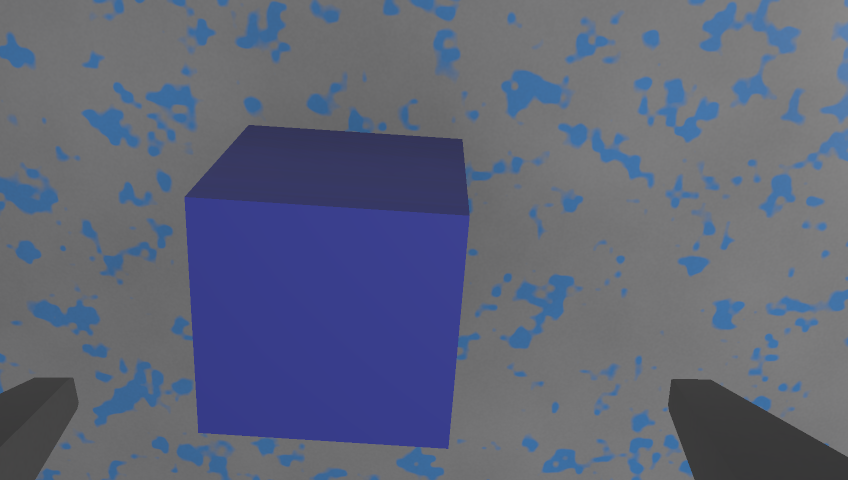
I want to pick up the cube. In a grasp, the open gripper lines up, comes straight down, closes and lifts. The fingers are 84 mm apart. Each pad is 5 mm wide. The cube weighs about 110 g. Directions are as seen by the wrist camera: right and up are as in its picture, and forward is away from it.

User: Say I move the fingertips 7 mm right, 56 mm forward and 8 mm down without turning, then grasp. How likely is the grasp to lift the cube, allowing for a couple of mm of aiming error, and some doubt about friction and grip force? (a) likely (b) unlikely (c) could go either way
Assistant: c
